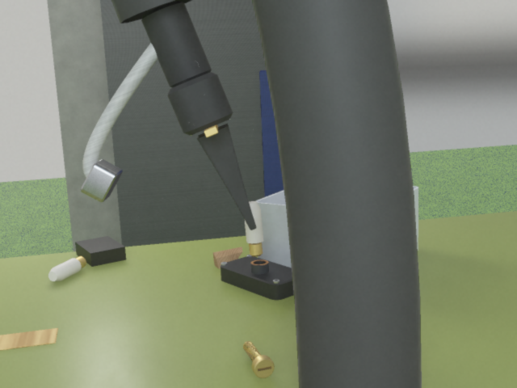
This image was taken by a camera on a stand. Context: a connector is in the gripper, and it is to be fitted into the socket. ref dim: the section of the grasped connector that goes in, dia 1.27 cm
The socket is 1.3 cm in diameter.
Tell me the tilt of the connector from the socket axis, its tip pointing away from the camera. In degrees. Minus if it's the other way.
-2
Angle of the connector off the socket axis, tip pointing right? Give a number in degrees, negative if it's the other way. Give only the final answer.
3
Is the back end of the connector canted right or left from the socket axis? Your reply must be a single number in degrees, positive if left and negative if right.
3
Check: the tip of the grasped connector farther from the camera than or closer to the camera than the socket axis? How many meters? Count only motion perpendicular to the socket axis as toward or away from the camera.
Hard to tell from this view: probably between 0.0160 m closer and 0.0020 m closer. I'd look again from closer, or from another side.
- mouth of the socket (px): (259, 262)
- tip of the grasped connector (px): (256, 255)
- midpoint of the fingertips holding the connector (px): (253, 227)
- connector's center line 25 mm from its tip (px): (254, 230)
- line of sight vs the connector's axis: 75°
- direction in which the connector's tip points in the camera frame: [0.09, 0.98, 0.16]
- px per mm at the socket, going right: 1.0
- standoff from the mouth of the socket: 0.0098 m
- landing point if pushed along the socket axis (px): (256, 265)
